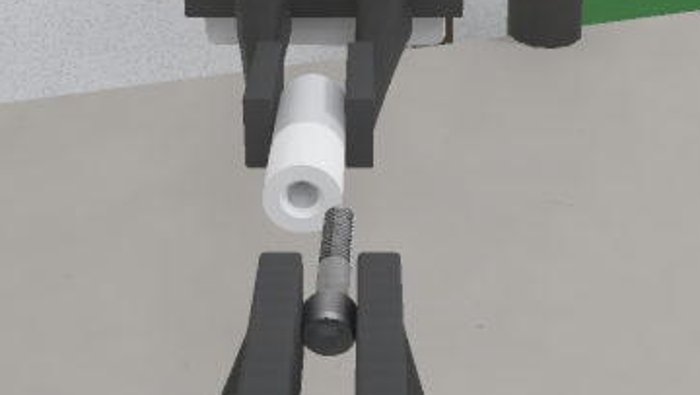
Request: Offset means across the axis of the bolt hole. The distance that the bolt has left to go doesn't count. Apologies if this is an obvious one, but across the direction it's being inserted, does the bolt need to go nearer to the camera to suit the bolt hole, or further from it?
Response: further

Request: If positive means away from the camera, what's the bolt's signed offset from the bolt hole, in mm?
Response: -16.4 mm

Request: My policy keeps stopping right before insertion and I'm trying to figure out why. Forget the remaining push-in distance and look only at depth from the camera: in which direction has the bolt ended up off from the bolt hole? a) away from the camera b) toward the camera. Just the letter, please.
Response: b

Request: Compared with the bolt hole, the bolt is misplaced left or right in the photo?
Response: Right

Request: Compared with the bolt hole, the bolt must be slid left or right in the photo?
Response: Left

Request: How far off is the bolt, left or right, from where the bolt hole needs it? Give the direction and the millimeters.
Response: 8.0 mm right

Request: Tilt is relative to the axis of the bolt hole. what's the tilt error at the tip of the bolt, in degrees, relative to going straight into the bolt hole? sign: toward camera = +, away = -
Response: +2°

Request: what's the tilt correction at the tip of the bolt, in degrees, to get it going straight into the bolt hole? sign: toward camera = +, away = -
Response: -2°

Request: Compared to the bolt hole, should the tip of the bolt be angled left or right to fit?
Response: Left.

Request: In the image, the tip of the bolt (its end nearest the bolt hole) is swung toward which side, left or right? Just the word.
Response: right

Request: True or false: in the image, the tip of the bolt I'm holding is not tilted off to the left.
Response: True
